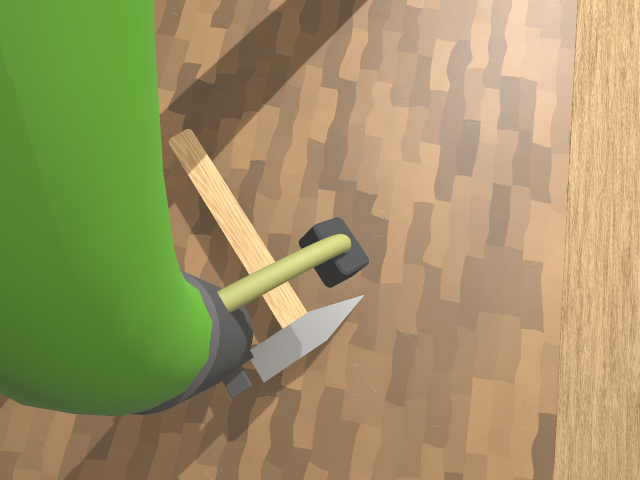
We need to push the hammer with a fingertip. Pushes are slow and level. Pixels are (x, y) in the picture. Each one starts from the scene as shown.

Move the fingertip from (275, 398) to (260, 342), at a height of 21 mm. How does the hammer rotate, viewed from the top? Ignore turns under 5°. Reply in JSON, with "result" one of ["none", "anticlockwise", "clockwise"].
{"result": "clockwise"}

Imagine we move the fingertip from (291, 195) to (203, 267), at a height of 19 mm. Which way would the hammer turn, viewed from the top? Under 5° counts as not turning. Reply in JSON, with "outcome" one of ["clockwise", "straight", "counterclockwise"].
{"outcome": "counterclockwise"}

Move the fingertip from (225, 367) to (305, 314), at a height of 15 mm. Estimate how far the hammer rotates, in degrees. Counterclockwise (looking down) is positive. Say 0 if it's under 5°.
0

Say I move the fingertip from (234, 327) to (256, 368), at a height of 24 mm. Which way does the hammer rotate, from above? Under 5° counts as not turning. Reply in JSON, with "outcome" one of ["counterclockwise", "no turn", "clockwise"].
{"outcome": "counterclockwise"}

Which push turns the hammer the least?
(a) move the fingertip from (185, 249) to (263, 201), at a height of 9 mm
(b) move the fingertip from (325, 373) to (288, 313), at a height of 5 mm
(b)

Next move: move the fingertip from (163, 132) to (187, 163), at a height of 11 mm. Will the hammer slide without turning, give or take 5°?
Yes.

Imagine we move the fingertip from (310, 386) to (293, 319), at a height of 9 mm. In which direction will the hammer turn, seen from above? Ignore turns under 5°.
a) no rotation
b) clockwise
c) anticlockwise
a
